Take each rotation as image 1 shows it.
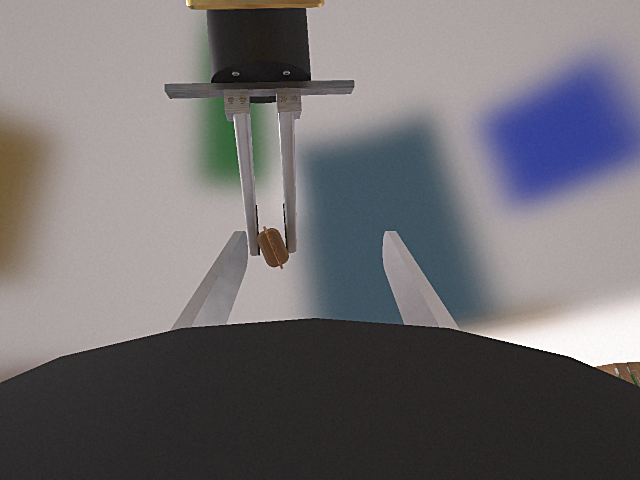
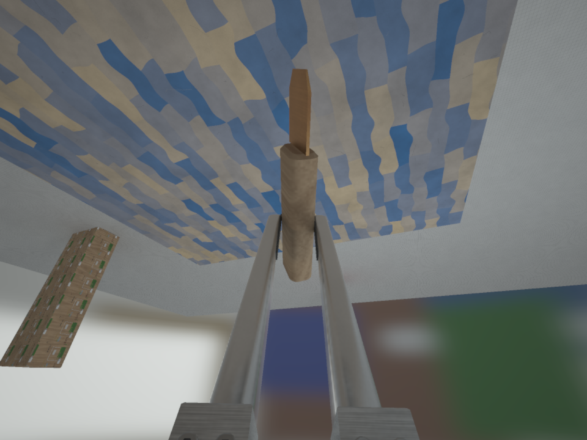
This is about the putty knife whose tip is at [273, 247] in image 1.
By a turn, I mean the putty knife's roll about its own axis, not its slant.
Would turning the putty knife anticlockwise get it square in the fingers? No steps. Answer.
no
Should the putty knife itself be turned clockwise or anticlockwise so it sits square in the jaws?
clockwise
